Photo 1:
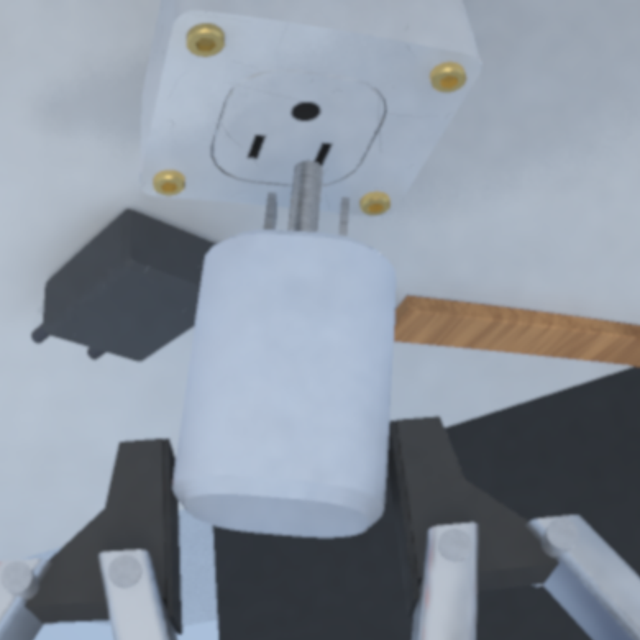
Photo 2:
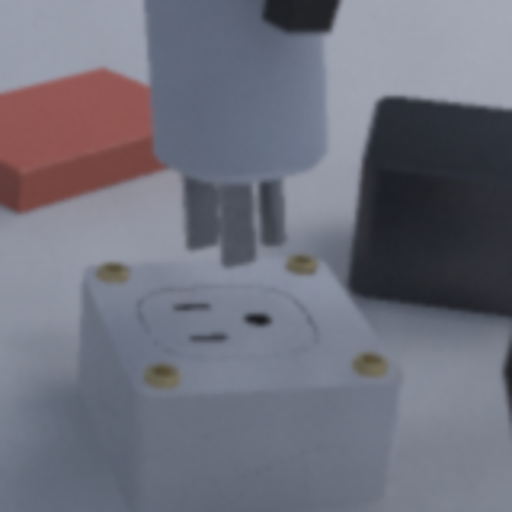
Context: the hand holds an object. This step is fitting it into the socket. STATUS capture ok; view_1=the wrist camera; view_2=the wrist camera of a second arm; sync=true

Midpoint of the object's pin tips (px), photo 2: [245, 250]
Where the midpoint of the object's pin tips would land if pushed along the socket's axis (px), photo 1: [302, 125]
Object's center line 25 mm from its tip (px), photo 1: [296, 316]
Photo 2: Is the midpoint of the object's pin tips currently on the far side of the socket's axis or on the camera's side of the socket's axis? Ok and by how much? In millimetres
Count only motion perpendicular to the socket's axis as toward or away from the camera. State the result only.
0.3 mm to the far side
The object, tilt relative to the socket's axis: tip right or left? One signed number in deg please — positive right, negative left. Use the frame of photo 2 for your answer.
8
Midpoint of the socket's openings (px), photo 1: [297, 132]
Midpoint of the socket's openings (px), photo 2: [227, 320]
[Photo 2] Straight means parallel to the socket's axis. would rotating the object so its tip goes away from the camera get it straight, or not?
yes
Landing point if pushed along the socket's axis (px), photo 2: [238, 321]
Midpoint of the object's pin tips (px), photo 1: [308, 187]
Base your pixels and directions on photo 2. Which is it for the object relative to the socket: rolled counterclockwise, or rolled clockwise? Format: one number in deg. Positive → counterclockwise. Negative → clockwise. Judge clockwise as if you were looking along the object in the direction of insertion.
16
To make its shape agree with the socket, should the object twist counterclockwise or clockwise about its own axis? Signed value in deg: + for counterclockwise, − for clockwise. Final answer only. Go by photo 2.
-16
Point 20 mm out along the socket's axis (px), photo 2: [236, 220]
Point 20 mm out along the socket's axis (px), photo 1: [306, 220]
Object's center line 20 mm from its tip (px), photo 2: [239, 142]
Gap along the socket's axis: 14.3 mm
